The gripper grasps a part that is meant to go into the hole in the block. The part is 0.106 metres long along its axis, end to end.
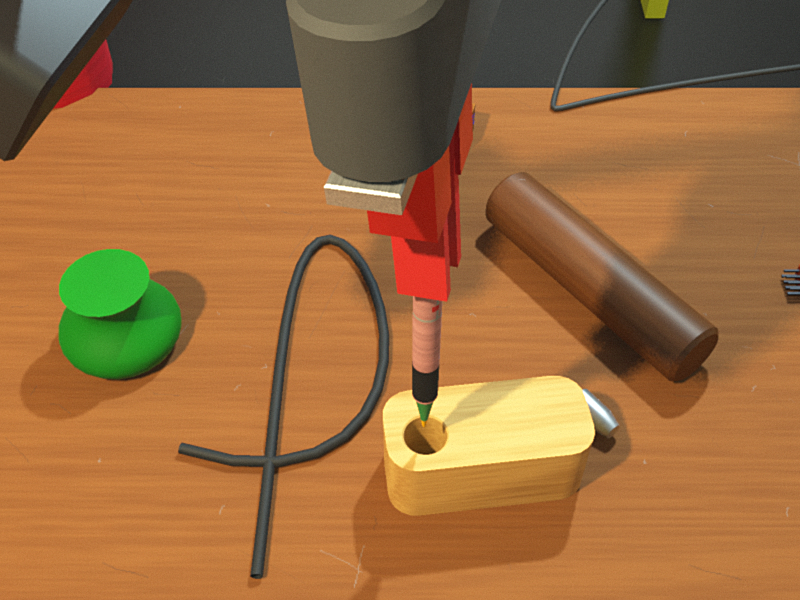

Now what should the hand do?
It's lined up and straight, so guide it straight in.
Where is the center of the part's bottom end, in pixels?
x=424, y=426
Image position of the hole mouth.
x=425, y=434
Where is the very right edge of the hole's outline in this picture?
x=447, y=435
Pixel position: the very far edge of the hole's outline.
x=426, y=416
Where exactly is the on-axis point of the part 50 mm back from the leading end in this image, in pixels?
x=426, y=342
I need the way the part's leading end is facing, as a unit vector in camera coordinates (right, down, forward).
[0.00, 0.63, 0.77]
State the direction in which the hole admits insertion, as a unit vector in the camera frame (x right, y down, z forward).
[0.00, 0.63, 0.77]
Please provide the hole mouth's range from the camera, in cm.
36.1 cm
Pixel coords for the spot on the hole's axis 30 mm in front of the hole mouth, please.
x=426, y=388
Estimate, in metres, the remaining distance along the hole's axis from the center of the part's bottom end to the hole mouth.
0.0086 m
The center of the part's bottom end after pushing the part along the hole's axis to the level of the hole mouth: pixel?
x=423, y=438
